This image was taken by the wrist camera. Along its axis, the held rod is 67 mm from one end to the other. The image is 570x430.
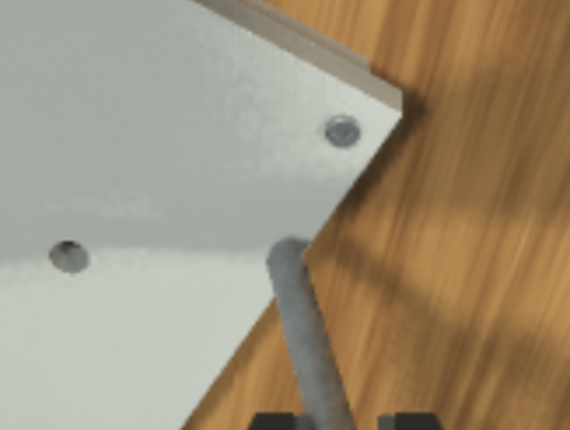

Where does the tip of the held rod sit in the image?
(282, 250)

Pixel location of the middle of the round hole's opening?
(69, 257)

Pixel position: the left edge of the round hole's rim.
(49, 254)

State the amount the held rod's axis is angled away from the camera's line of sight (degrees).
29°

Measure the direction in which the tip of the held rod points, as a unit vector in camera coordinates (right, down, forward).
[-0.17, -0.60, 0.79]

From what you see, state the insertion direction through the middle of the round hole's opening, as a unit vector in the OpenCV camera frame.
[0.00, -0.71, 0.70]

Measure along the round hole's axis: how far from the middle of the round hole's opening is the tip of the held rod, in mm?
3.4 mm

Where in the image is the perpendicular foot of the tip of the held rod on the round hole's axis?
(66, 272)

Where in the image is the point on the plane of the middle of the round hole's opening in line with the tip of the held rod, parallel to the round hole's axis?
(283, 235)

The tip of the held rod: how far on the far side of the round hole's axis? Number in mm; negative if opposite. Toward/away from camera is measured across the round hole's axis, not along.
-9.2

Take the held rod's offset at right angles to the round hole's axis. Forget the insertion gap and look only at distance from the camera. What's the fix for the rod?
Move it away from the camera.

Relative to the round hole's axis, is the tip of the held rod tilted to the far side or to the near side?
Far side

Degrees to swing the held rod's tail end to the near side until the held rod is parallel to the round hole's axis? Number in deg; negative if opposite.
-10

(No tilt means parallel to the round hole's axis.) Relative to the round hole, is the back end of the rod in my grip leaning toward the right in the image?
Yes

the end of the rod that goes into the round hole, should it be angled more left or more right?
right
